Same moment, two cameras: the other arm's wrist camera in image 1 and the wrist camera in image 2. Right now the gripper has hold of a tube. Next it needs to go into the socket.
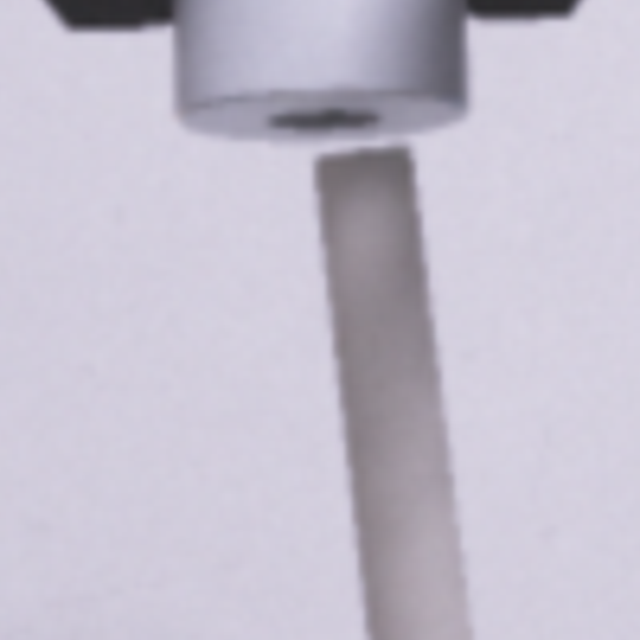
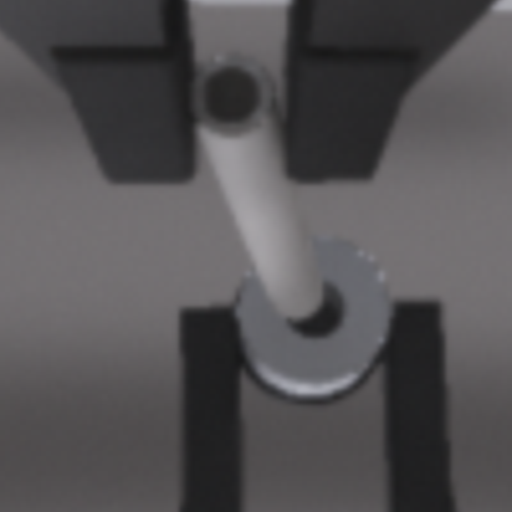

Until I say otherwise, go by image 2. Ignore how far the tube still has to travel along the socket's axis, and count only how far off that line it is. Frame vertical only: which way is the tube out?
Toward the top

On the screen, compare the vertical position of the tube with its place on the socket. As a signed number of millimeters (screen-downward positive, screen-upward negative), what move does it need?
+2.0 mm

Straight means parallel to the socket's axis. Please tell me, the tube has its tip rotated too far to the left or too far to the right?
Too far to the right.

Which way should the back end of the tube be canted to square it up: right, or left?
It should be canted right.

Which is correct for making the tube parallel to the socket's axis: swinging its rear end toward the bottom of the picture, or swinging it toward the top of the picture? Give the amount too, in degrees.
Down, 3 degrees
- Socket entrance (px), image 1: (323, 120)
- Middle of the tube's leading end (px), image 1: (362, 152)
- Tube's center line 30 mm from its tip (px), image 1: (410, 558)
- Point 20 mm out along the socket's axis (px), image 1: (330, 393)
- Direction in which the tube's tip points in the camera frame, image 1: [-0.13, -0.98, 0.14]
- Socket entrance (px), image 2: (315, 309)
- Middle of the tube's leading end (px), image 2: (296, 292)
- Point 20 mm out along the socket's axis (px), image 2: (321, 289)
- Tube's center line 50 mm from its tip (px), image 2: (268, 207)
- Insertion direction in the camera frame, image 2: [-0.10, 0.20, 0.97]
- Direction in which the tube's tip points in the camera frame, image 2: [-0.01, 0.26, 0.97]
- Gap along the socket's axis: 2.2 mm
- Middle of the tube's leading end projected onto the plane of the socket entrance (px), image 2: (295, 294)
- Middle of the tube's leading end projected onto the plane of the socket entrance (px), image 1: (361, 124)
